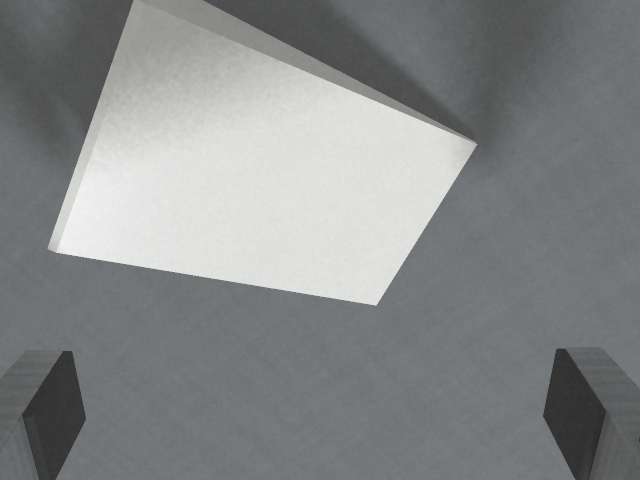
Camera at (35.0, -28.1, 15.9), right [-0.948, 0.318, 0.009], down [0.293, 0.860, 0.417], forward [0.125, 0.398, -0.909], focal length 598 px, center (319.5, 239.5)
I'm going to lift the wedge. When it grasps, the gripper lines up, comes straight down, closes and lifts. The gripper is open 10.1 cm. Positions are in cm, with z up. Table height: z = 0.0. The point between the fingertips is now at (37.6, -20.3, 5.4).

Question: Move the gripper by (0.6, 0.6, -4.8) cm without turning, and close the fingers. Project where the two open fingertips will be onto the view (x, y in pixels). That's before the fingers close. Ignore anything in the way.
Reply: (128, 301) and (473, 300)

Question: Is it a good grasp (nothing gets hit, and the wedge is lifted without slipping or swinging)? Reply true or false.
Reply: false
